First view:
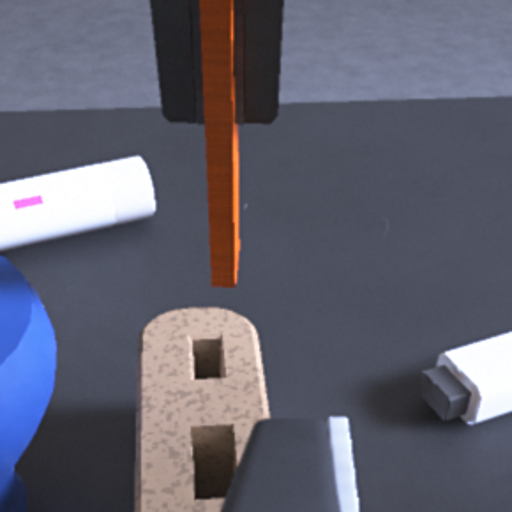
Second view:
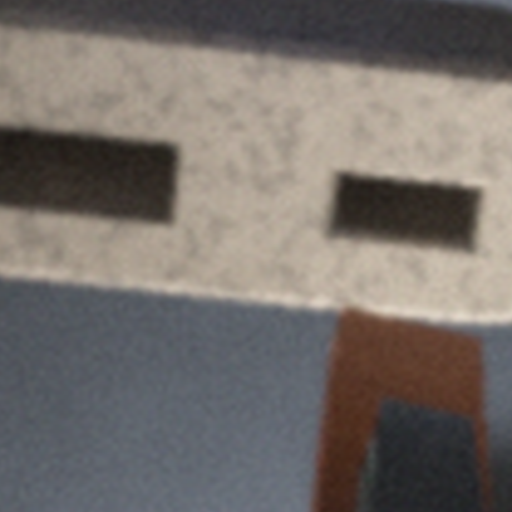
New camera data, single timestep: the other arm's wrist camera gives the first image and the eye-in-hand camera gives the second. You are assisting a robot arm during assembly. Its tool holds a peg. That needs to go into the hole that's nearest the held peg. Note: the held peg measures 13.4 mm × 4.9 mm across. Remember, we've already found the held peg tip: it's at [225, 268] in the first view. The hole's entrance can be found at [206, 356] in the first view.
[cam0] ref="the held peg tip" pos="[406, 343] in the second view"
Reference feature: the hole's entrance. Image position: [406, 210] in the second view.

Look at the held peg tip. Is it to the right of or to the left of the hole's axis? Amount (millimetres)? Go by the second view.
1.0 mm left

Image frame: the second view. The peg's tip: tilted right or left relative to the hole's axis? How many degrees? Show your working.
Tip at [406, 343]
10 mm back along its center line: [404, 389]
If it were straight, that would be at [408, 390]
The difference has a component of 4.7 px left
At about 11.28 px/mm, that's 4.7 / 11.28 = 0.4 mm
Its back end leans asin(0.4 / 10) = 2° that way, so its tip points right
=> 2° right

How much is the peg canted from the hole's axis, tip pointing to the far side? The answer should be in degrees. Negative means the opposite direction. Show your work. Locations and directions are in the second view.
If it were straight, the peg would be seen about 25° from end-on
It's seen about 24° from end-on
Its back end leans 25 - 24 = 1° to the near side, so its tip points to the far side
=> +1

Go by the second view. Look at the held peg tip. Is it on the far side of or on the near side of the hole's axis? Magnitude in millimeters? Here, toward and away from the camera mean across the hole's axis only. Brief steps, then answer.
The second view: tip at [406, 343], hole at [406, 210]
The first view: tip at [225, 268], hole at [206, 356]
Let g be the gap along the axis, d the offset away from the second view's camera, and s the offset to the right in the second view
s ≈ -1.0 mm
In the second view it looks 12.5 mm out along the axis: 0.36 g + 0.93 d + 0.01 s = 12.5
In the first view it looks 18.0 mm out along the axis: 0.79 g + 0.12 d + 0.6 s = 18.0
Solving: g = 22.8 mm, d = 4.6 mm
=> 4.6 mm to the far side
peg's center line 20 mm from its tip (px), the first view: [223, 178]
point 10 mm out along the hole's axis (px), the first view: [205, 319]
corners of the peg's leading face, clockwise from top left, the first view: [216, 249], [238, 249], [235, 287], [211, 287]
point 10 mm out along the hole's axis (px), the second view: [409, 246]
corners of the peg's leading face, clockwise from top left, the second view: [342, 303], [482, 337], [468, 383], [329, 349]
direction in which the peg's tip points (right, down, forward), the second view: [0.00, -0.37, 0.93]
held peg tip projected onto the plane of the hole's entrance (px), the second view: [400, 252]
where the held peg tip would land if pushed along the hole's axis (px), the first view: [227, 355]

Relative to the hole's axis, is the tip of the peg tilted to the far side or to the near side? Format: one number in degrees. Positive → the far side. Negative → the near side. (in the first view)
+2

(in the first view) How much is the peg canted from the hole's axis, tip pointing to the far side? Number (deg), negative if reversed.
+2
